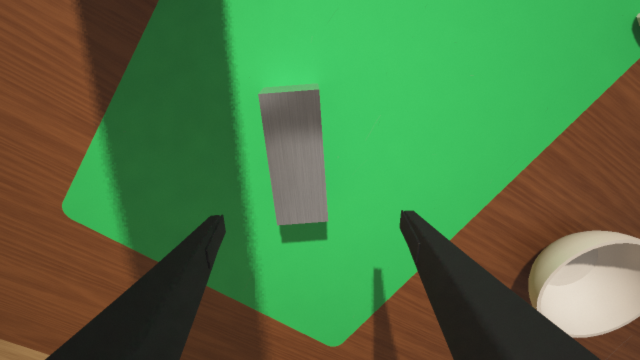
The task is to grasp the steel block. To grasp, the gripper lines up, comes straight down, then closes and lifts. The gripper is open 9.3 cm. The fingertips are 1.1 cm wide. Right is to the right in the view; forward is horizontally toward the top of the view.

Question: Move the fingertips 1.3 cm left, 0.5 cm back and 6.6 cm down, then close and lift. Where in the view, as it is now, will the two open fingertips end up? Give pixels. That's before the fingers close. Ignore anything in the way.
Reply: (228, 180) and (358, 177)

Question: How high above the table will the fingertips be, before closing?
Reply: 0.9 cm

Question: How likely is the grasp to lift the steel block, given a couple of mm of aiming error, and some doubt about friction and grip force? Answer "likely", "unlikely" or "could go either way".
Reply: likely

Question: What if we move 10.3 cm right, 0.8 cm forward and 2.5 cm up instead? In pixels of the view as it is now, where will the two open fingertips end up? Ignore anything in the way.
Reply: (436, 233) and (634, 227)

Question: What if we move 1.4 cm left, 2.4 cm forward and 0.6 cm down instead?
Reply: (194, 177) and (375, 173)

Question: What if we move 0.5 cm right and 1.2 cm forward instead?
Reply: (232, 203) and (412, 199)

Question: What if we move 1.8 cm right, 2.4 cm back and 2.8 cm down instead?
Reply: (267, 232) and (412, 228)

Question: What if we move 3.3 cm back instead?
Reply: (231, 272) and (394, 268)

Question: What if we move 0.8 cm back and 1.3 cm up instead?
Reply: (220, 251) and (404, 245)
